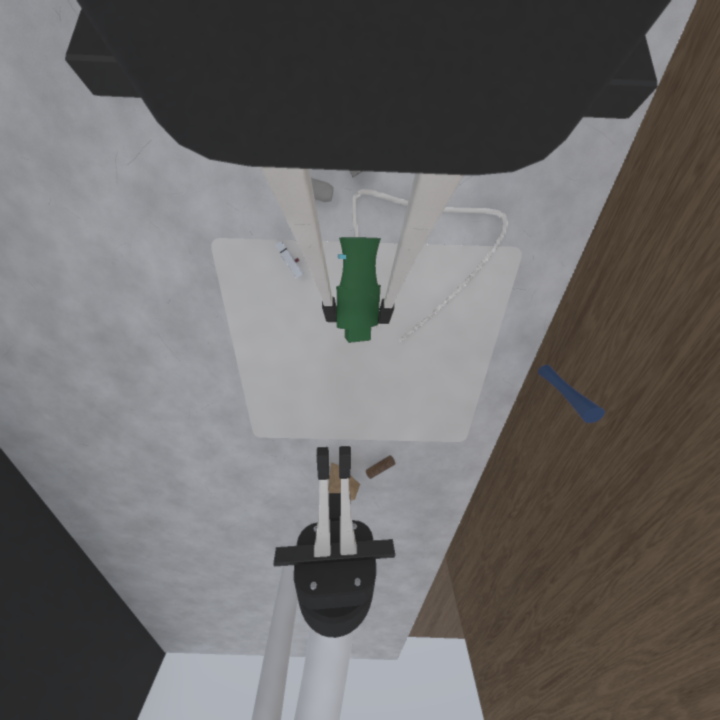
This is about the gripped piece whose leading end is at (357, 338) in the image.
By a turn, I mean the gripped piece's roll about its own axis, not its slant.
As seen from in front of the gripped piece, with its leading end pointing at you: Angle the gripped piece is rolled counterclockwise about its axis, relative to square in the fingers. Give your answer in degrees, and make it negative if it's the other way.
-19
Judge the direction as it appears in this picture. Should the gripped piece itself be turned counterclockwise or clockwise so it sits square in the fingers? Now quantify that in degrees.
clockwise, 19°
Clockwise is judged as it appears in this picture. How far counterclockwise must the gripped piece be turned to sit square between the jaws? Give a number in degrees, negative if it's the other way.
-19
